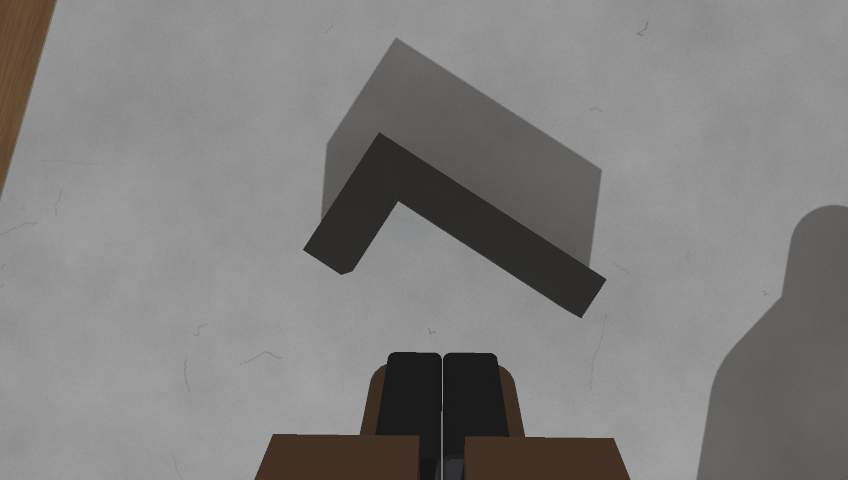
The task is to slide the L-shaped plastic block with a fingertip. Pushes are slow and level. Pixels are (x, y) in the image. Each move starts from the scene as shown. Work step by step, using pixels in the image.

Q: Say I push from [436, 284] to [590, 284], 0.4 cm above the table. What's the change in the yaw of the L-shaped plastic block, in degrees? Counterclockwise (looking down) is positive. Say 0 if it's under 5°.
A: Center of mass: [445, 225]
Looking along the push, its line passes 2.2 cm right of the center of mass.
Pushing on the right turns it counterclockwise.
Answer: 15

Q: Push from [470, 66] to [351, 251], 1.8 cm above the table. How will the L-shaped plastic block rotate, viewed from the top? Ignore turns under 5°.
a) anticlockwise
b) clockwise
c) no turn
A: Center of mass: [445, 225]
Looking along the push, its line passes 2.4 cm right of the center of mass.
Pushing on the right turns it counterclockwise.
Answer: a

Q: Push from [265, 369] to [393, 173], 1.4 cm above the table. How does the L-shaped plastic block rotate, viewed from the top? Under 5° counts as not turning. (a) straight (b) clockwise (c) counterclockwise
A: Center of mass: [445, 225]
Looking along the push, its line passes 2.7 cm left of the center of mass.
Pushing on the left turns it clockwise.
Answer: b
